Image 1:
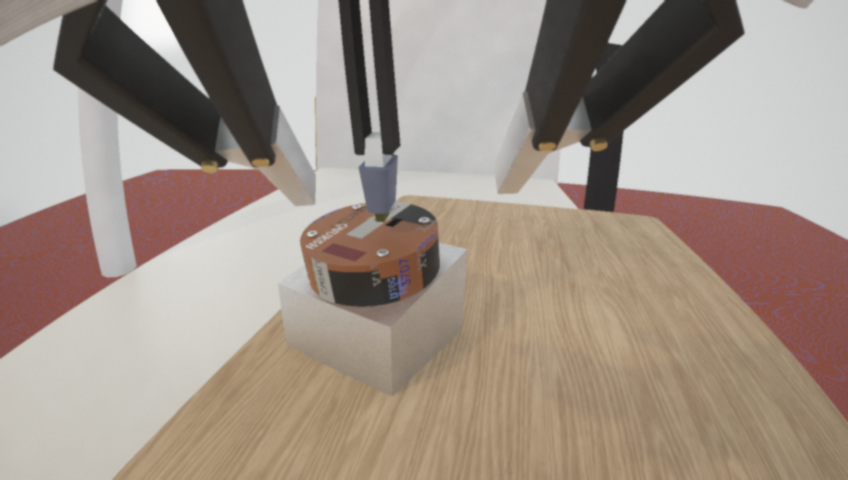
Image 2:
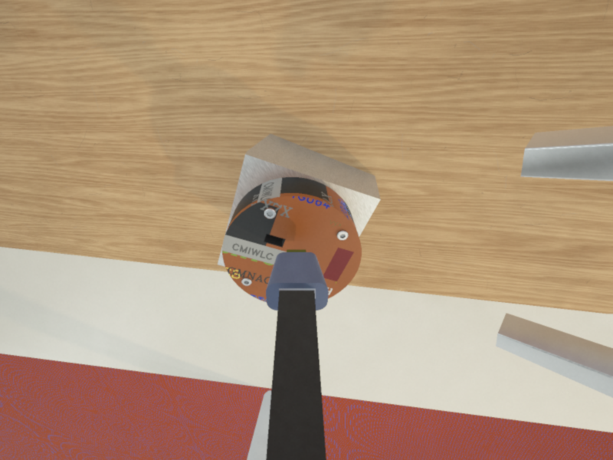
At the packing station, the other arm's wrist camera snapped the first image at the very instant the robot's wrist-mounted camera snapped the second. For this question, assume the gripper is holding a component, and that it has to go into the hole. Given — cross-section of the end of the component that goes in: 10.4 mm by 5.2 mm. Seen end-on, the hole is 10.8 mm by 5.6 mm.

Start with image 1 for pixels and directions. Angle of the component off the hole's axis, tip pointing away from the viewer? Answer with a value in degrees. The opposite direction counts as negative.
1.9
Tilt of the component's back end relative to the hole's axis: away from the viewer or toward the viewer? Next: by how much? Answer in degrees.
1.9 degrees toward
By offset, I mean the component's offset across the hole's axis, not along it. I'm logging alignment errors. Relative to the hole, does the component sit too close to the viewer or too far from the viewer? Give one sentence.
It sits too close to the viewer.
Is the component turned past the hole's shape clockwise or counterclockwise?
counterclockwise
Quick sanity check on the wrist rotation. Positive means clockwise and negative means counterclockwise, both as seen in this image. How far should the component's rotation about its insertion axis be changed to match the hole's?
19.1°
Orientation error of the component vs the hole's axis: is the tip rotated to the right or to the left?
Left
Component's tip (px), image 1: [382, 218]
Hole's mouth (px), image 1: [393, 222]
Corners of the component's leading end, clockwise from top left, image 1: [381, 213], [389, 214], [384, 222], [375, 221]
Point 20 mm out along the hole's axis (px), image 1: [390, 191]
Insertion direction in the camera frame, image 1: [0.06, 0.88, 0.46]
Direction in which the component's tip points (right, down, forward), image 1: [0.02, 0.87, 0.49]
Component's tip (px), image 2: [296, 253]
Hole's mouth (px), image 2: [274, 240]
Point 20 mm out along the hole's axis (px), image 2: [271, 263]
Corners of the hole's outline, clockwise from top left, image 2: [266, 234], [285, 239], [282, 246], [263, 241]
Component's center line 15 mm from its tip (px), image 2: [296, 270]
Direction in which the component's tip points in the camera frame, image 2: [-0.01, -0.50, 0.87]
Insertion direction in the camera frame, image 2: [0.01, -0.54, 0.84]
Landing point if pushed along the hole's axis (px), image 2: [296, 244]
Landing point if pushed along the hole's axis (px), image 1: [384, 231]
